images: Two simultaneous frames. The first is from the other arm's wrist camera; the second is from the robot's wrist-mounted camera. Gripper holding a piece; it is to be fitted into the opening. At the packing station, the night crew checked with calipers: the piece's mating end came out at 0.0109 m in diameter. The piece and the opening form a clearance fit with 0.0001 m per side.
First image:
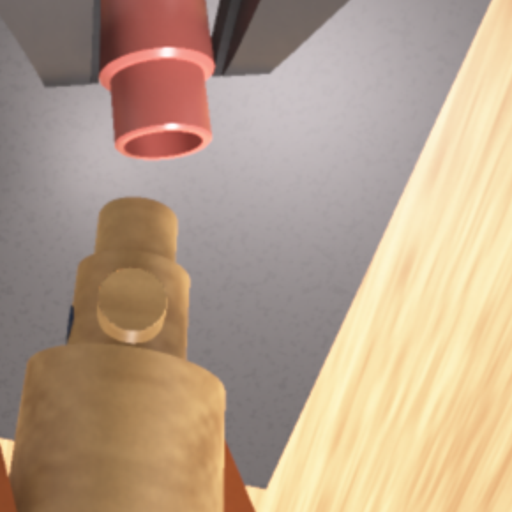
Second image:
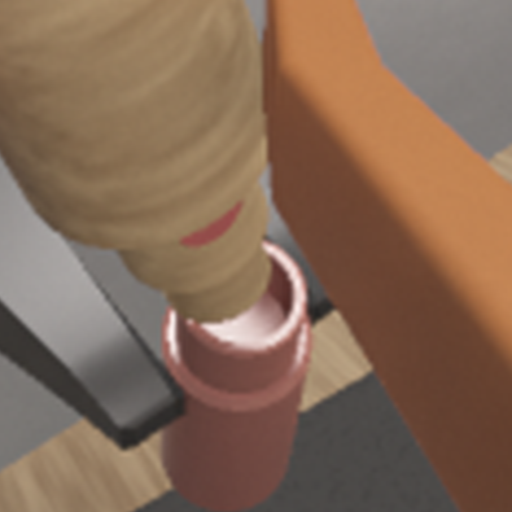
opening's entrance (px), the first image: (163, 144)
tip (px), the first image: (138, 216)
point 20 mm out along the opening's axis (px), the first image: (176, 285)
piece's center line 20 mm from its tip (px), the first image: (125, 354)
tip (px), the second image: (217, 277)
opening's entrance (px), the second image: (241, 293)
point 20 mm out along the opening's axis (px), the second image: (252, 199)
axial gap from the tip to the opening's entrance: 10.1 mm
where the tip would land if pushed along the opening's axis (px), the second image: (214, 321)
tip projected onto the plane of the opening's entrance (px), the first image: (132, 148)

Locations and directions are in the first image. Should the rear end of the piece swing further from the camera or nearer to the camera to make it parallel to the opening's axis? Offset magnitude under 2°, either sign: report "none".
further

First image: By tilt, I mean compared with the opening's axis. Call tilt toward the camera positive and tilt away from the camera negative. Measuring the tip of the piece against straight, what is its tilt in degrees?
-17°

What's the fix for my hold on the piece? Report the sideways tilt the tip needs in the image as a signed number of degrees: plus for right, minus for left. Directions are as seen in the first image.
-8°

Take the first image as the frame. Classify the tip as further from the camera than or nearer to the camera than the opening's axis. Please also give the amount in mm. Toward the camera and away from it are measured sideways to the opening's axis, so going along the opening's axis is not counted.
0.4 mm further
